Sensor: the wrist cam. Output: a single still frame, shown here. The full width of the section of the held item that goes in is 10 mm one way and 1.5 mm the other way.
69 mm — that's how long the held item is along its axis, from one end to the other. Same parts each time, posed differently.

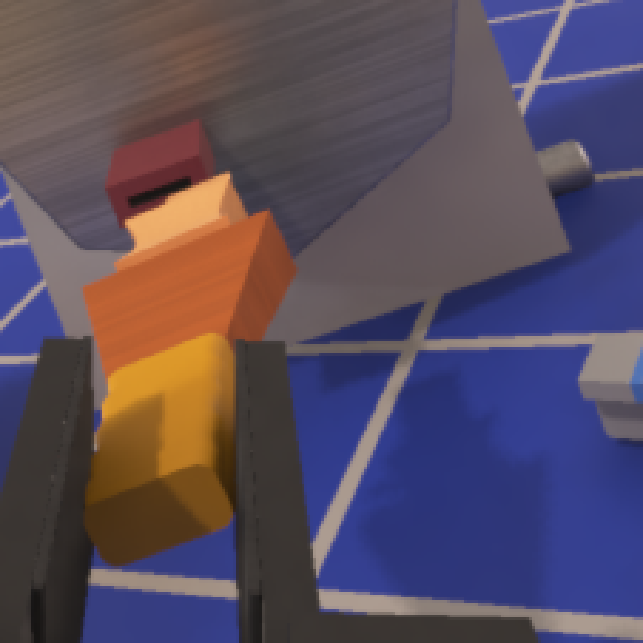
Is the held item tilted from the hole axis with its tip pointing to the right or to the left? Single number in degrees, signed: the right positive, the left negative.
3

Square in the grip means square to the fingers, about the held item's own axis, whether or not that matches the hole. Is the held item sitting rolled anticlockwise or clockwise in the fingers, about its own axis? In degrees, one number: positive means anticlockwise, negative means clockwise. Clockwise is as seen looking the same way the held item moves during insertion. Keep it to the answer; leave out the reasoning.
25
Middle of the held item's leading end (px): (200, 189)
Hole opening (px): (159, 192)

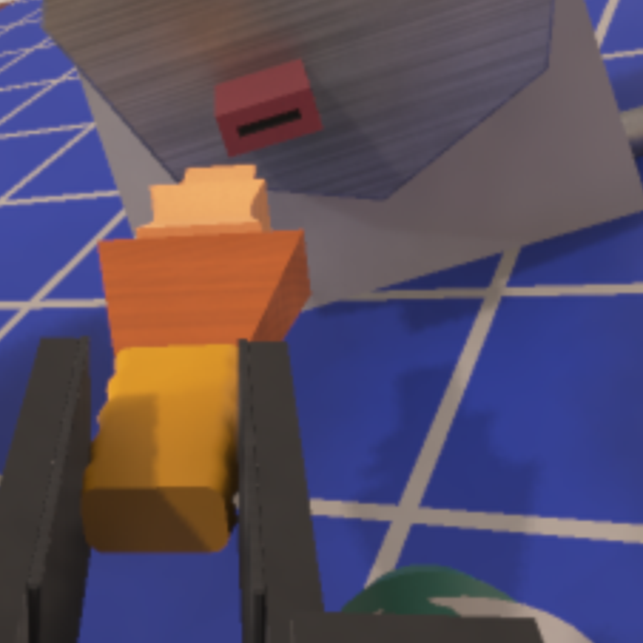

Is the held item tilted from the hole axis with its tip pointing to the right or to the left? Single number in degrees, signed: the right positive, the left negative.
6

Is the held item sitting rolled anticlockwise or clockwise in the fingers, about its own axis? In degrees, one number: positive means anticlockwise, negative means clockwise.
7
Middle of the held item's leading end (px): (221, 171)
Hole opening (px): (269, 122)

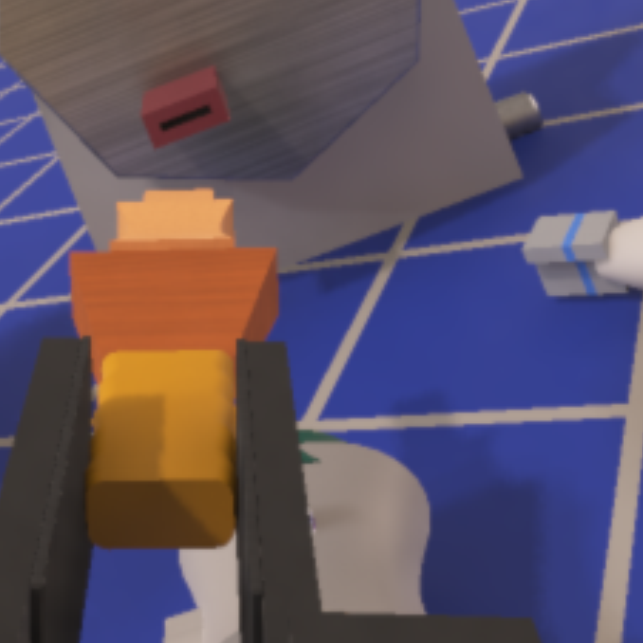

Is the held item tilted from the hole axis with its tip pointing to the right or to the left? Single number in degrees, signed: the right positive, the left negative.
1

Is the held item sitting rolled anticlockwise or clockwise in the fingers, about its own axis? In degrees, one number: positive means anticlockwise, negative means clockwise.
2
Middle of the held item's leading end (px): (179, 195)
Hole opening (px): (185, 118)

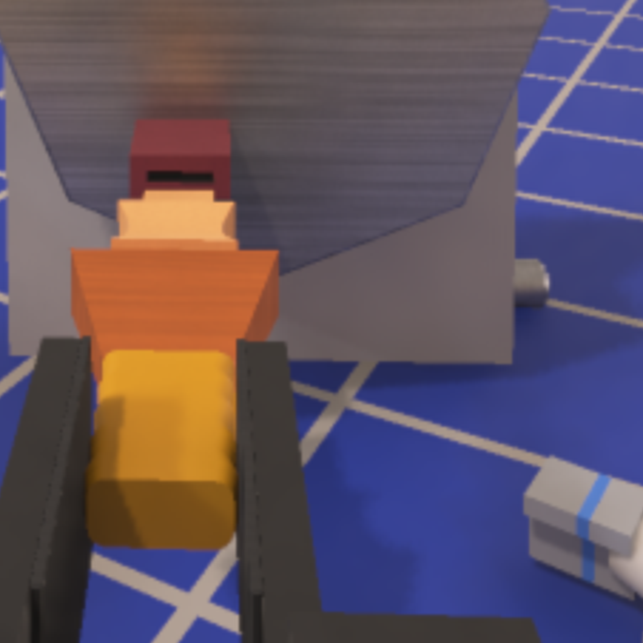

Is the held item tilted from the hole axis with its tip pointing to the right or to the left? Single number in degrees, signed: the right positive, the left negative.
0

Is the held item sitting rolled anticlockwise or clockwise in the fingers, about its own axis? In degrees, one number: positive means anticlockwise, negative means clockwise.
0
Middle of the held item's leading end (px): (179, 195)
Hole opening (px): (180, 177)

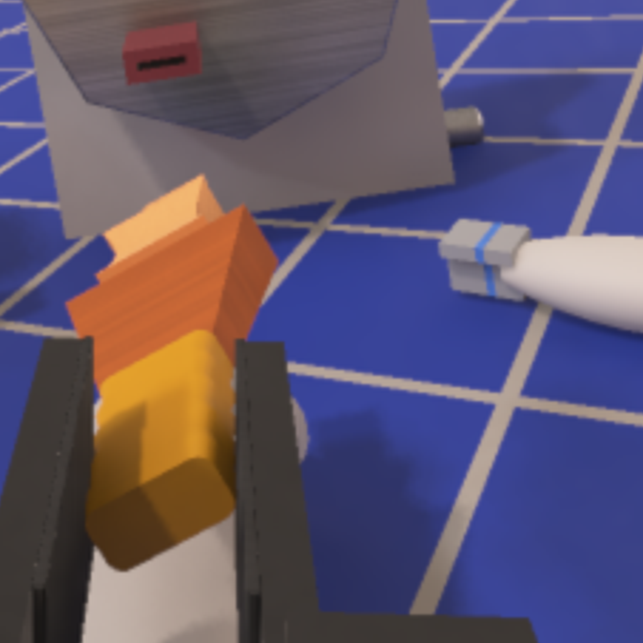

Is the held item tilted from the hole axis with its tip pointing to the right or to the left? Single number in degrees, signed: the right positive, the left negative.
0

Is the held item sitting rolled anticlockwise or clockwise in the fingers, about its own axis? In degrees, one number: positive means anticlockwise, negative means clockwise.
30
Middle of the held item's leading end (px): (176, 195)
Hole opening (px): (161, 63)

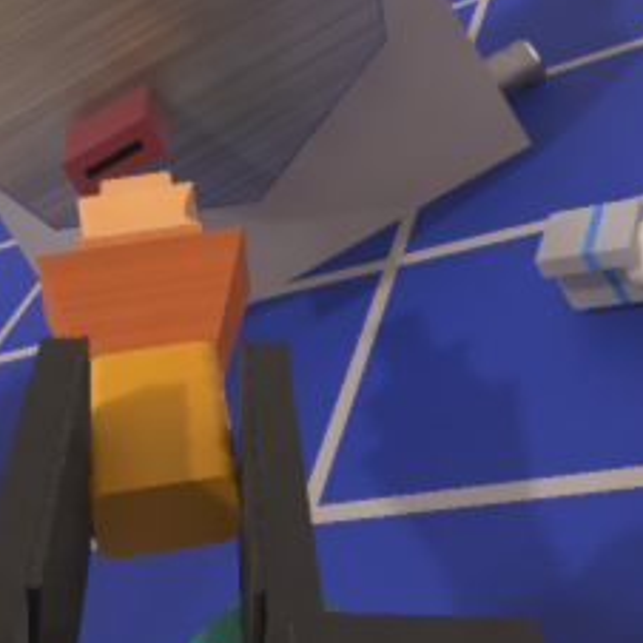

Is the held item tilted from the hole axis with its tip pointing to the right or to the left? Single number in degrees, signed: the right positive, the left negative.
-3

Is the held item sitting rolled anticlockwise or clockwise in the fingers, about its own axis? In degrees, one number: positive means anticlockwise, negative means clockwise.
7
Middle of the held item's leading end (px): (135, 181)
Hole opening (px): (114, 159)

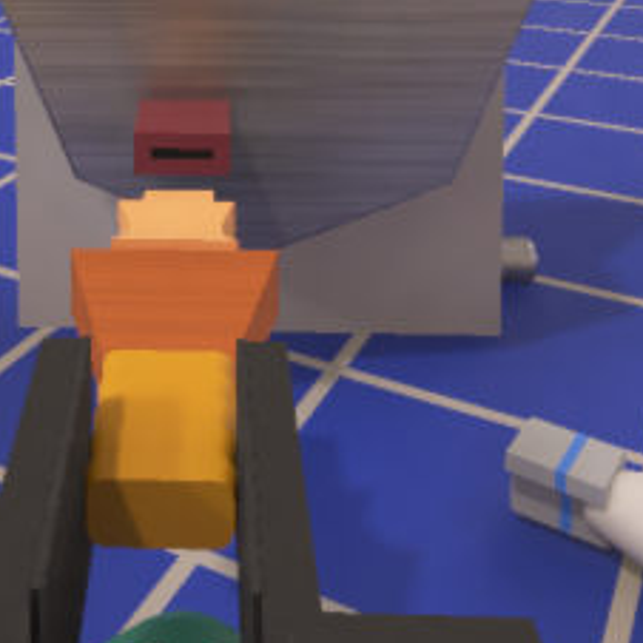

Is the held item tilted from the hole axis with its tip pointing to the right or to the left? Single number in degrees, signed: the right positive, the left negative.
0

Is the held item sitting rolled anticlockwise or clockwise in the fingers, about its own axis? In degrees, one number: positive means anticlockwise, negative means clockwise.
0
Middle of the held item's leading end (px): (179, 195)
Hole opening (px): (182, 154)
